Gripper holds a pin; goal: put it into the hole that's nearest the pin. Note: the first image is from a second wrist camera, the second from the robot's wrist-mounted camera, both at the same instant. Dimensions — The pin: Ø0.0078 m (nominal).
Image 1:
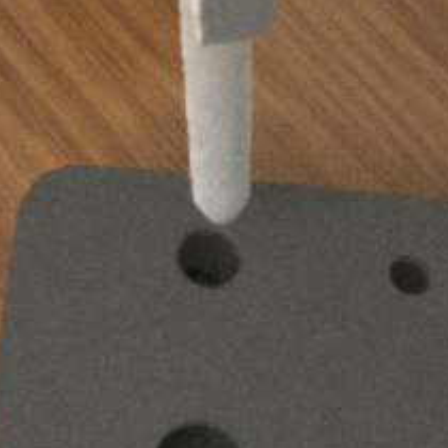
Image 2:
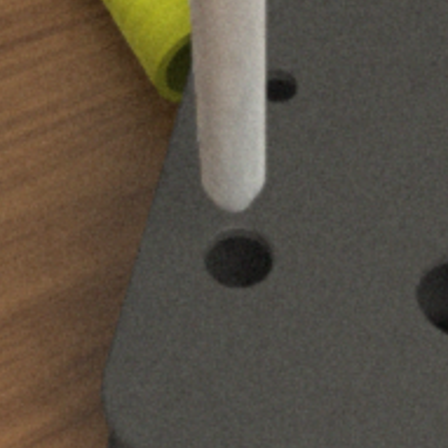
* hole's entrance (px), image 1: [209, 256]
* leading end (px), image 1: [221, 207]
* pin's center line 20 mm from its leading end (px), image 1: [219, 130]
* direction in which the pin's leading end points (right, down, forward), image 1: [0.01, 0.63, 0.78]
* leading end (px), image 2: [233, 193]
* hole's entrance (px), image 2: [238, 256]
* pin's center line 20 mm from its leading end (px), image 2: [230, 109]
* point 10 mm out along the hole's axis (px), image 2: [239, 210]
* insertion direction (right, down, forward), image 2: [-0.01, 0.74, 0.68]
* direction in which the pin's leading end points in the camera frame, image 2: [0.01, 0.63, 0.78]
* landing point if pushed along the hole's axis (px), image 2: [232, 255]
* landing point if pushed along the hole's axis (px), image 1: [209, 251]

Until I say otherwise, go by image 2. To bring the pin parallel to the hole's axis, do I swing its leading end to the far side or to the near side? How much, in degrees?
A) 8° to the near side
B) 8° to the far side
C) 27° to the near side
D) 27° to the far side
A

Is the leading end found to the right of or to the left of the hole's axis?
left

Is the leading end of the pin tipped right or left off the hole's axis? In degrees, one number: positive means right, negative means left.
1
